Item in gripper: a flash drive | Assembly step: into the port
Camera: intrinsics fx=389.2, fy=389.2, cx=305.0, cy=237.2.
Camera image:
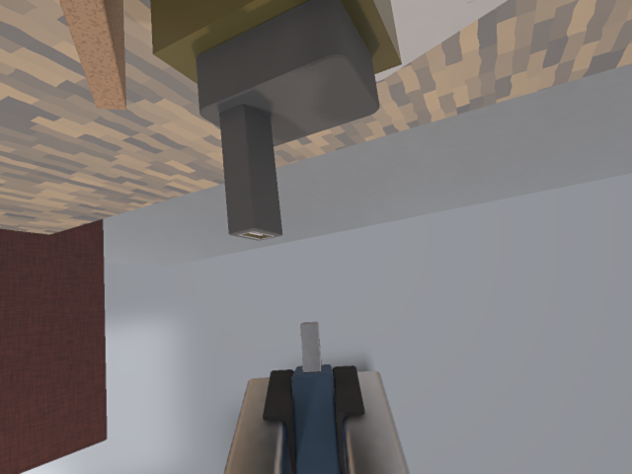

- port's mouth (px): [256, 235]
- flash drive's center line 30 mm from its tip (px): [317, 443]
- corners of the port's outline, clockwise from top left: [240, 234], [252, 231], [272, 236], [260, 238]
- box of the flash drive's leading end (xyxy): [300, 321, 318, 323]
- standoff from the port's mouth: 30.6 mm
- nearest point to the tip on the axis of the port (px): [265, 324]
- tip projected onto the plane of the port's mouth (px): [297, 211]
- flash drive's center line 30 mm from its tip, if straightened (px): [323, 443]

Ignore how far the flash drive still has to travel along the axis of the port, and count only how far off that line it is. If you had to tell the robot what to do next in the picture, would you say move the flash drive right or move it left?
I'd say move it left.

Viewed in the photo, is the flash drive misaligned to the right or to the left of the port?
Right

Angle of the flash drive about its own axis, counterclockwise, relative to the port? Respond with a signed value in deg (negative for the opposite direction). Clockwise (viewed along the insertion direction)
-24

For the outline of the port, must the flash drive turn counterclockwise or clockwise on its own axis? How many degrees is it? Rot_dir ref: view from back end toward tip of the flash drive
counterclockwise, 24 degrees

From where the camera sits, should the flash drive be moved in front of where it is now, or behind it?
behind

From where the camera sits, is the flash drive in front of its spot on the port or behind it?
in front

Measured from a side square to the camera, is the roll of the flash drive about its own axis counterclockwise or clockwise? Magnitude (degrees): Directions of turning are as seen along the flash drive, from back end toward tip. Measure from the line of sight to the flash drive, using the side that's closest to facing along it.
counterclockwise, 2 degrees
